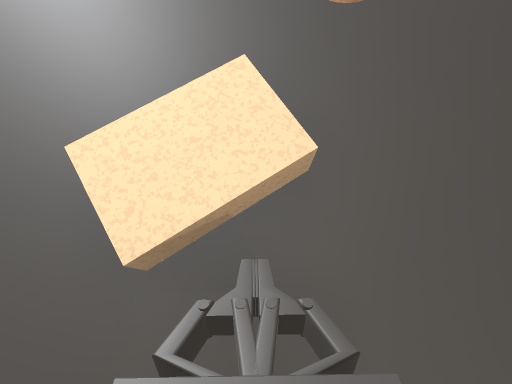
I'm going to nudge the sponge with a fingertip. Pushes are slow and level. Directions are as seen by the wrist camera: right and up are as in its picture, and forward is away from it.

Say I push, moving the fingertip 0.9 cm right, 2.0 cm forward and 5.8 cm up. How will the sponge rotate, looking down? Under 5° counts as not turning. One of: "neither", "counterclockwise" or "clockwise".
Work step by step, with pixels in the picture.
The push goes from (255, 269) to (270, 157).
In the picture, it goes mostly up.
The center of mass is at (196, 159).
The push's line passes right of the center of mass.
Pushing up, right of the center of mass, turns it counterclockwise.
Answer: counterclockwise

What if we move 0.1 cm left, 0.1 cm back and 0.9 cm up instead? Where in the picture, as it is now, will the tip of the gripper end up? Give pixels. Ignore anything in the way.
(253, 251)

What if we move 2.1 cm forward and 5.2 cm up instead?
(255, 169)

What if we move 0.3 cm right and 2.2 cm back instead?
(261, 281)

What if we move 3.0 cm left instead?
(195, 269)

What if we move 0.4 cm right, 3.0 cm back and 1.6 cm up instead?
(264, 249)
